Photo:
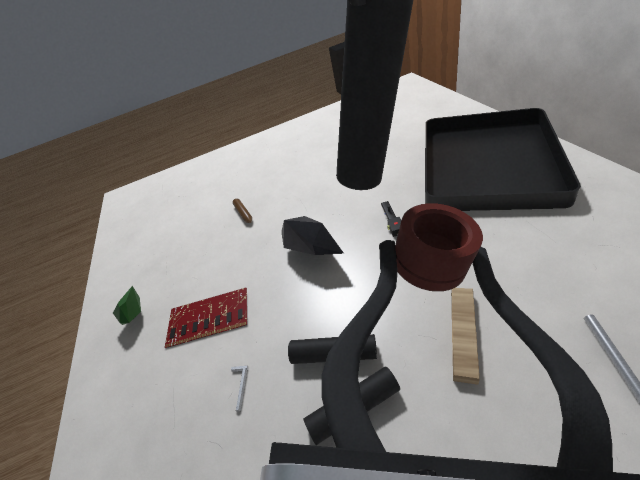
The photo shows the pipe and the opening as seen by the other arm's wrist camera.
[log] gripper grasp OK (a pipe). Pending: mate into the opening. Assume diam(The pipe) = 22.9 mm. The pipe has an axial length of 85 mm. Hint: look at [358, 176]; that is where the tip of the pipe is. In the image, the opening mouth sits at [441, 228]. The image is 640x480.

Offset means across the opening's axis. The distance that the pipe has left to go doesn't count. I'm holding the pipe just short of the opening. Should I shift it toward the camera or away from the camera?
I should shift it toward the camera.
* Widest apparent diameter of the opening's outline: 57 px
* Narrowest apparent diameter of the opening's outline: 34 px
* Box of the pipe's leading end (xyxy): [336, 164, 381, 190]
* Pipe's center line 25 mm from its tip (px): [364, 130]
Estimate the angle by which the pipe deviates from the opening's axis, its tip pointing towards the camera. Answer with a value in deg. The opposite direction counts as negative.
0
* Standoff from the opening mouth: 1.7 mm
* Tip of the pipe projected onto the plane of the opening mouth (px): [358, 179]
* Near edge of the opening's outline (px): [440, 246]
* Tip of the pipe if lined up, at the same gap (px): [442, 225]
